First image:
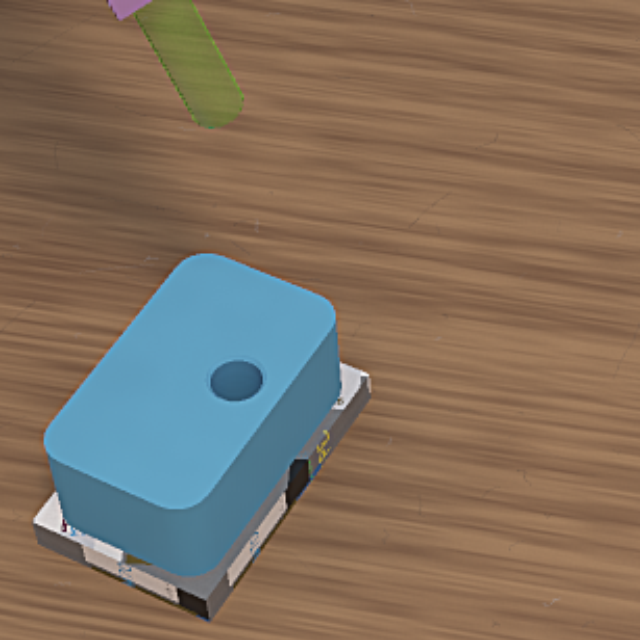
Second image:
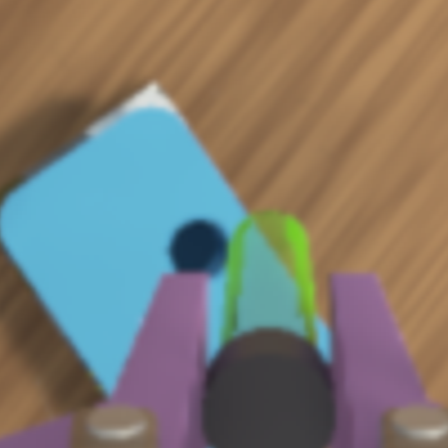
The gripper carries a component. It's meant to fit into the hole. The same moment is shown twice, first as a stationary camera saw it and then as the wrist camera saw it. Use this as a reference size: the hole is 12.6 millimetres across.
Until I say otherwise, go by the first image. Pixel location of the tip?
(219, 110)

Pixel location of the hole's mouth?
(236, 378)

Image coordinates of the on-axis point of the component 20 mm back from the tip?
(180, 40)

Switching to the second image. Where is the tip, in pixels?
(268, 247)

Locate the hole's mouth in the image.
(199, 250)

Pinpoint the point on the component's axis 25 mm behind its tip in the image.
(268, 310)

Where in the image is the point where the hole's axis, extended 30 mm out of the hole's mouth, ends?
(215, 257)

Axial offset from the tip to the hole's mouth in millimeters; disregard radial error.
86.1 mm

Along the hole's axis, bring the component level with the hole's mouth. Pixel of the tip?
(207, 230)

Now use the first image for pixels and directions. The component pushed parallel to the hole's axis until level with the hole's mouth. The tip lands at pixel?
(255, 376)

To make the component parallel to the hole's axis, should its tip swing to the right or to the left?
Left

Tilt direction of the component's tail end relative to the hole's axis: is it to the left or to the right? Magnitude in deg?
Left, 17°

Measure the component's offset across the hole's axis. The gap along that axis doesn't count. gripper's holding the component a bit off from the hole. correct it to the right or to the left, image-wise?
to the left

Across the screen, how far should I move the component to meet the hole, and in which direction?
4.5 mm to the left

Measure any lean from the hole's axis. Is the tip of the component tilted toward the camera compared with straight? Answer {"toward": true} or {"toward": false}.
{"toward": true}

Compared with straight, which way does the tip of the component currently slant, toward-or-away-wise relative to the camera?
Toward the camera

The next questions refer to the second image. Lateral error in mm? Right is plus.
1.7 mm

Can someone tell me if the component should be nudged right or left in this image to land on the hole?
It should be nudged left.
